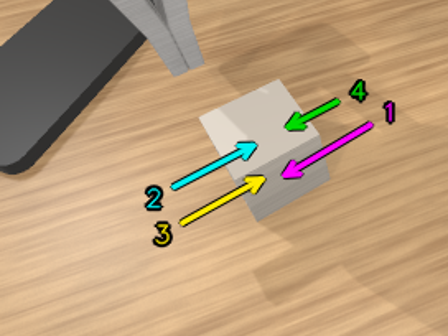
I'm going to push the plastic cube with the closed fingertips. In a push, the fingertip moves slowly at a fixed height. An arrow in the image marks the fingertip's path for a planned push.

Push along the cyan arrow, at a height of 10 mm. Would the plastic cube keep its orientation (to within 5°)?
No
